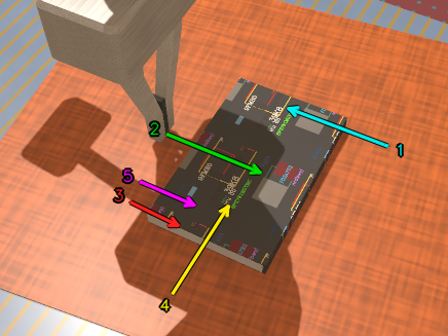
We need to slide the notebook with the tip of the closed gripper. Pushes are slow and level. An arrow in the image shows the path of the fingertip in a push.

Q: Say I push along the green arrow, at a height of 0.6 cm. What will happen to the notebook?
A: It slides along with almost no turn.
